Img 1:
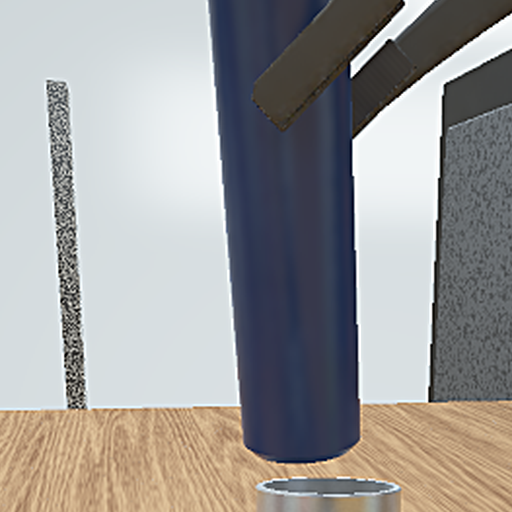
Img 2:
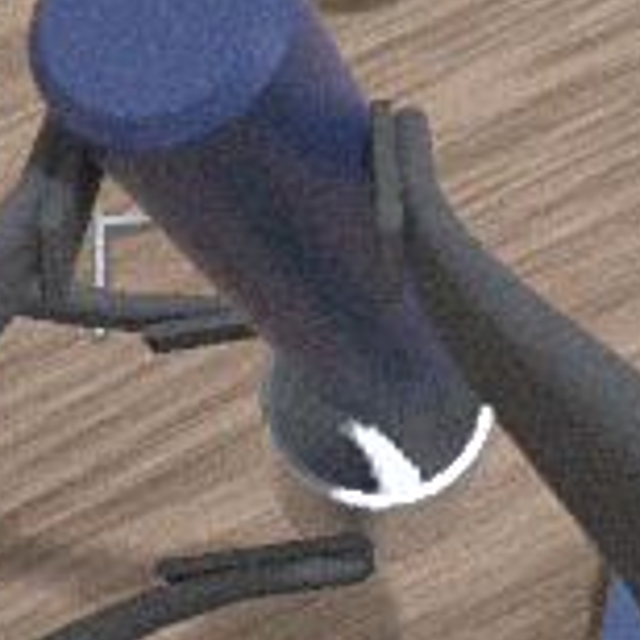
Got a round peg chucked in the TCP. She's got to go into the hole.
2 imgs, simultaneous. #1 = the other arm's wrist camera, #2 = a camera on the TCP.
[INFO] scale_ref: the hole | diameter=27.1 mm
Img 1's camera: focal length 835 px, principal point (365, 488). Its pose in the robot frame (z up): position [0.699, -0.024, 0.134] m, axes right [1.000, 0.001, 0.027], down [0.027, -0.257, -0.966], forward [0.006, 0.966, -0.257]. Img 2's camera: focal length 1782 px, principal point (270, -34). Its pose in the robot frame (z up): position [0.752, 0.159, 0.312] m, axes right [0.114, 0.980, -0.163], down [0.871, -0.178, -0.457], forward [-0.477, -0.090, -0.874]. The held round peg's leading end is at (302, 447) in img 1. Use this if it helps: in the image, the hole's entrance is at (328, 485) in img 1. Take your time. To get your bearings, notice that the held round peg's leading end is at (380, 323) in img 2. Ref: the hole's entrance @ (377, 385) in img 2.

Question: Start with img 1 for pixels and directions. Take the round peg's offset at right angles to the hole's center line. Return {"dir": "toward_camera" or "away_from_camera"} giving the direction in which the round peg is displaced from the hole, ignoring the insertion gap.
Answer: {"dir": "away_from_camera"}
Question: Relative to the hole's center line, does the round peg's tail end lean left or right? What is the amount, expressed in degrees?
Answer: left, 3°
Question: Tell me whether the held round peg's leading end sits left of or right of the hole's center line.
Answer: left
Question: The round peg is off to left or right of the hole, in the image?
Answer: Left
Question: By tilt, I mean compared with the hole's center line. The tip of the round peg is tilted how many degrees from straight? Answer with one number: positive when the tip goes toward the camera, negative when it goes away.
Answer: -14°
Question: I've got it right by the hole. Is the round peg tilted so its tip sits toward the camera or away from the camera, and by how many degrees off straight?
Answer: Tip away from the camera, 14°
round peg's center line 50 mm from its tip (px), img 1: (288, 190)
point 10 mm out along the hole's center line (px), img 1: (329, 437)
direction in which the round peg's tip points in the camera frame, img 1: [0.02, 0.93, 0.36]
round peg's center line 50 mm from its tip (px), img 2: (268, 168)
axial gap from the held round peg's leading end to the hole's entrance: 7.6 mm
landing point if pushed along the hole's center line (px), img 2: (378, 341)
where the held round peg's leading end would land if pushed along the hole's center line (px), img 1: (302, 484)
